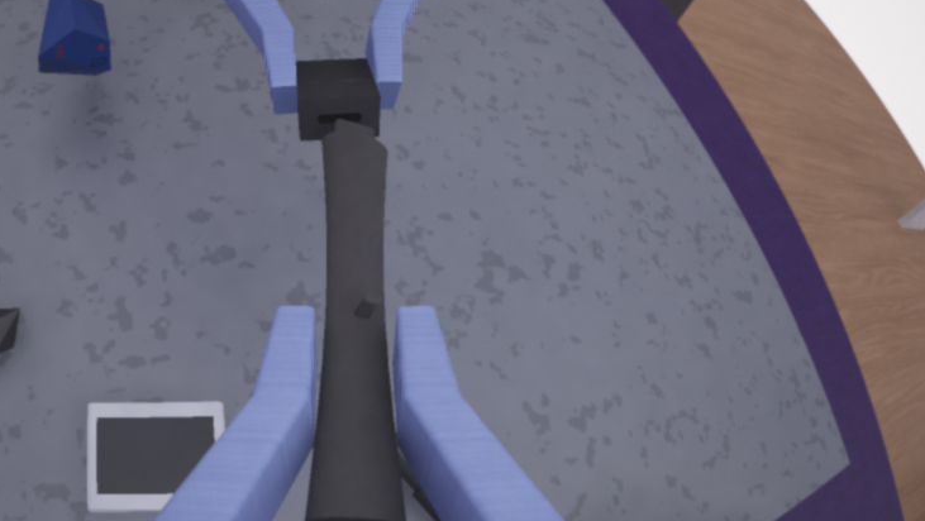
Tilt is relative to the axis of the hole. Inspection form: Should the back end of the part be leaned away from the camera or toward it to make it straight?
The back end should be leaned 8.4° toward the camera.
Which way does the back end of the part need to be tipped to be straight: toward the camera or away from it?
The back end needs to be tipped toward the camera.
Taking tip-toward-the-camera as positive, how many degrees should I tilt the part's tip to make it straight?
-8.4 degrees
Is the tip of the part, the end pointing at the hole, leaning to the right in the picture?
Yes
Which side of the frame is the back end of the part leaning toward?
Left
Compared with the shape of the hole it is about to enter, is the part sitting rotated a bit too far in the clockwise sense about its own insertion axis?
Yes
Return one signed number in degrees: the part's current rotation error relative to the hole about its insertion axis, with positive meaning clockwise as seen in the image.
18.9
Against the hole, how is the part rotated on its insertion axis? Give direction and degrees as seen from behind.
Clockwise 18.9°
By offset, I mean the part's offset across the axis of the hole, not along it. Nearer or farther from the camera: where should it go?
nearer
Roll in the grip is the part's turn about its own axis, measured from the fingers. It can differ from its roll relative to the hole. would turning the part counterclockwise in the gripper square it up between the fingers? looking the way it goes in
yes
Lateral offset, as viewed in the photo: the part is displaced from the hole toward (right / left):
Right
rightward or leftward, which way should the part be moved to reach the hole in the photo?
leftward
